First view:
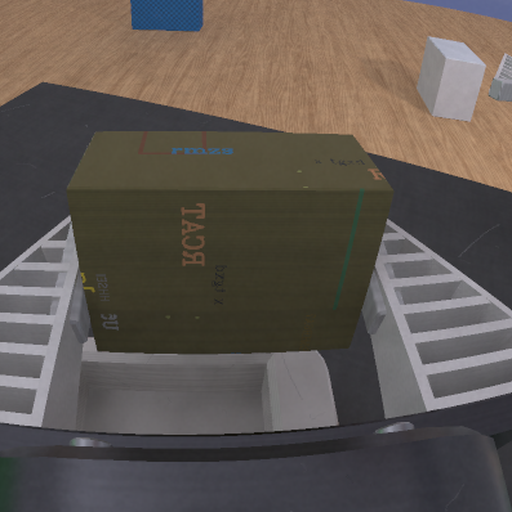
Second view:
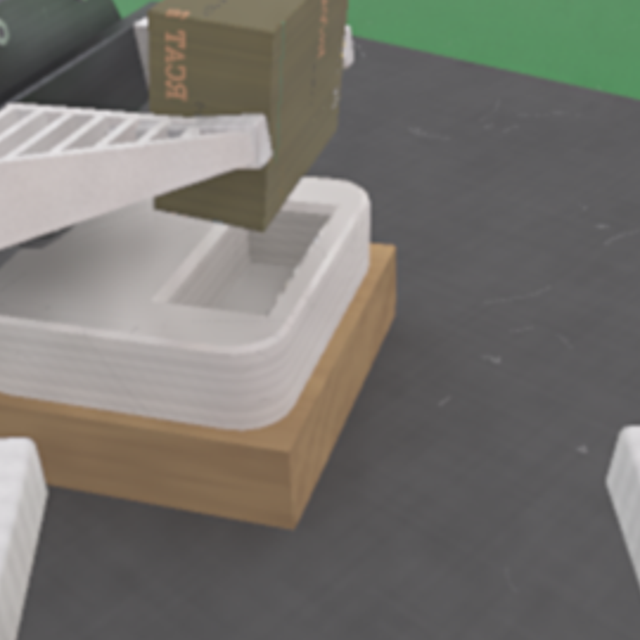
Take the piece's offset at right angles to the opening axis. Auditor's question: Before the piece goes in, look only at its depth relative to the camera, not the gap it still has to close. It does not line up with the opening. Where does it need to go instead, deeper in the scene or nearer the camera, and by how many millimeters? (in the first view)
Nearer the camera, 6.2 mm

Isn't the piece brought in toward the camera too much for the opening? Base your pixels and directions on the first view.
No

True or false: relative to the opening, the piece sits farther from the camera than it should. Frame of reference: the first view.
True

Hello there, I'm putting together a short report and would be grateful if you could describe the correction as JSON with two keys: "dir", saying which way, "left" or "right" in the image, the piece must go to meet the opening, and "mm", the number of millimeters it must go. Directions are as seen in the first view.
{"dir": "left", "mm": 13.5}

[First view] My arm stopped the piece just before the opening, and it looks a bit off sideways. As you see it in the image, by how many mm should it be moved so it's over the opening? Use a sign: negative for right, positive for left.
+13.5 mm

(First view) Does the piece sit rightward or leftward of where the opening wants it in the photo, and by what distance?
Rightward, 13.5 mm

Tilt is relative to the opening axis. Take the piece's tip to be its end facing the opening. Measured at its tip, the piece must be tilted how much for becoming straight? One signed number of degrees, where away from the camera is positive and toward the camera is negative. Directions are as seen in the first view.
+7°

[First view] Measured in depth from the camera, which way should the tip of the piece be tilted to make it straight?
Away from the camera

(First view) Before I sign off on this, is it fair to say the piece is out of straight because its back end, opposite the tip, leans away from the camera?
Yes
